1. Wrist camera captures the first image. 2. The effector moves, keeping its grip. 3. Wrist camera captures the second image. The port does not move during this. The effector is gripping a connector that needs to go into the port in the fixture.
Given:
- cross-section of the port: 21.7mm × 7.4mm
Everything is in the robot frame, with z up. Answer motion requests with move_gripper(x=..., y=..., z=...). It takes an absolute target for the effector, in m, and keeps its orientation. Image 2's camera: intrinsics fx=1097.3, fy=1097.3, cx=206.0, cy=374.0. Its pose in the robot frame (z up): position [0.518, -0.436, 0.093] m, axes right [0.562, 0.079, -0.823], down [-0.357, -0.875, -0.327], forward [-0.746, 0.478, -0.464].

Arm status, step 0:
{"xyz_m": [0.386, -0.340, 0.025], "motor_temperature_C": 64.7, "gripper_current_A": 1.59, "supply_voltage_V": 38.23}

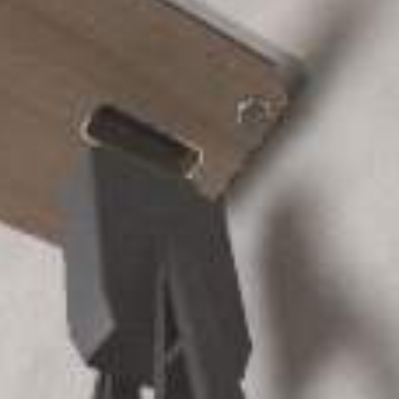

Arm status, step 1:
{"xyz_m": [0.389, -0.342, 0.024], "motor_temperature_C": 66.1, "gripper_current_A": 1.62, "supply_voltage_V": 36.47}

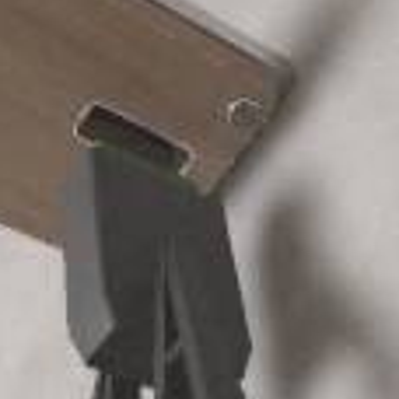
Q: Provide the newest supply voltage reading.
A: 36.47 V

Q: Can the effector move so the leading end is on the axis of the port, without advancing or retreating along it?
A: move_gripper(x=0.388, y=-0.342, z=0.023)

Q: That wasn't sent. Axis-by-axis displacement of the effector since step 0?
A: [0.003, -0.002, -0.001]
